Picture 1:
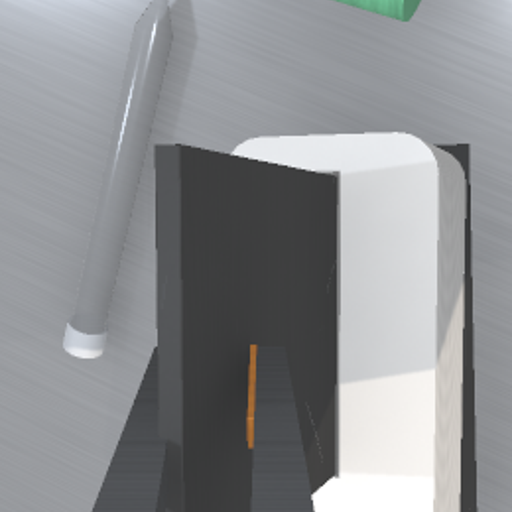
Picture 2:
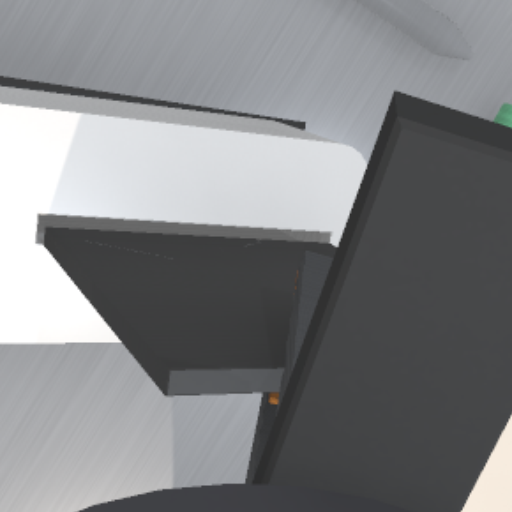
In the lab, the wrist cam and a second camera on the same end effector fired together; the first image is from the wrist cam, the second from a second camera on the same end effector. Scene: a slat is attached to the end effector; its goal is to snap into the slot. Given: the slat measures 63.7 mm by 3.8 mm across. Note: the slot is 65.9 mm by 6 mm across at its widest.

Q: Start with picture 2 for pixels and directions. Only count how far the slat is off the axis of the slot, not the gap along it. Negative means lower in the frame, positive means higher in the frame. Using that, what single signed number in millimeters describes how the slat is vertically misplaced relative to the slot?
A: -1 mm
